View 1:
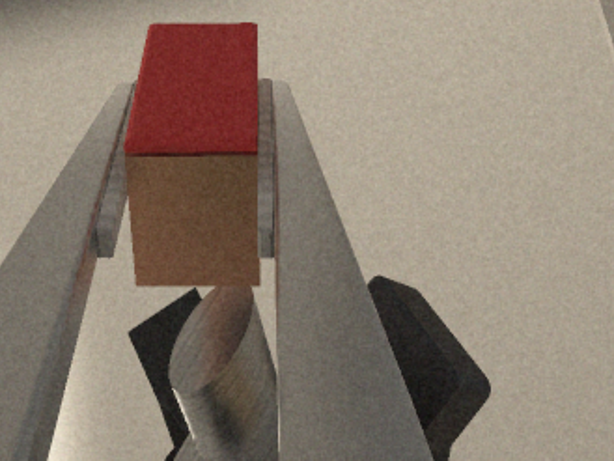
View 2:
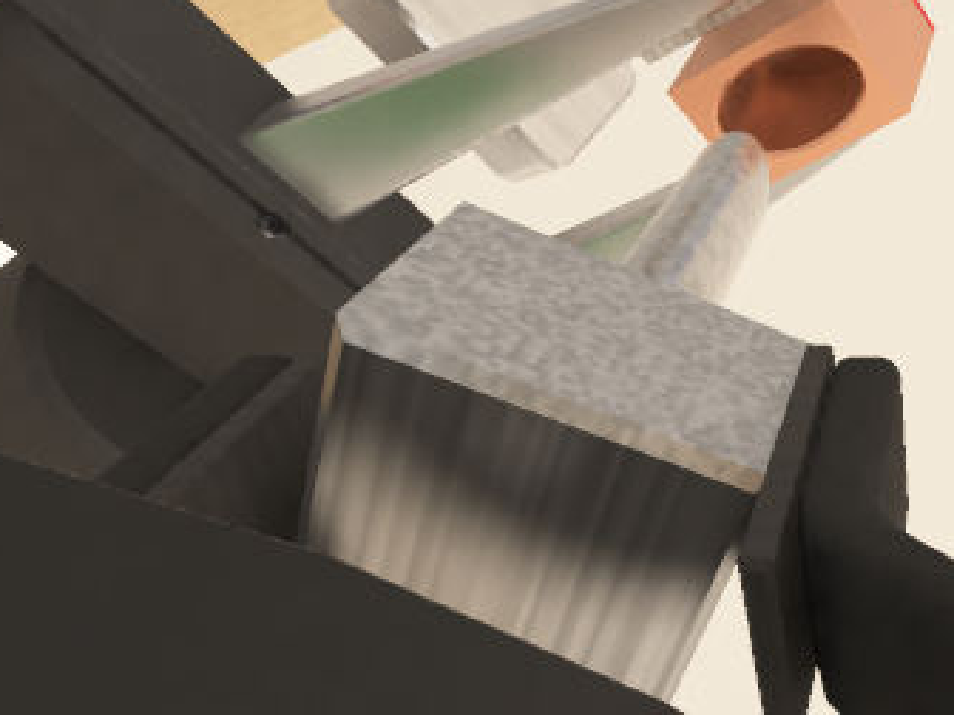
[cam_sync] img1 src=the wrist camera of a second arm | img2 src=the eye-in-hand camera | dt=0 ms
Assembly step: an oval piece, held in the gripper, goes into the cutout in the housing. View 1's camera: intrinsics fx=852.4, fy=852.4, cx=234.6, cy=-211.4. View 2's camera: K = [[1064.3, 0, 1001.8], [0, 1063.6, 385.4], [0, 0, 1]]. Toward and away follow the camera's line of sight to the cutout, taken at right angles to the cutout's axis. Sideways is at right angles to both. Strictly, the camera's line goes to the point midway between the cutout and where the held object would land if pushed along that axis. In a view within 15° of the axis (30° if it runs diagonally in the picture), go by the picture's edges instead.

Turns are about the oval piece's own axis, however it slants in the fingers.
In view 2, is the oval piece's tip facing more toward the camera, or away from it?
Away

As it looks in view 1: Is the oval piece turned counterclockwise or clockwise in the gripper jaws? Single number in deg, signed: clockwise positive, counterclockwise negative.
-26.1

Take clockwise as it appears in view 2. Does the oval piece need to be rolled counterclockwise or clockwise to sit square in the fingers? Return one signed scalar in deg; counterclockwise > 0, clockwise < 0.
+26.1
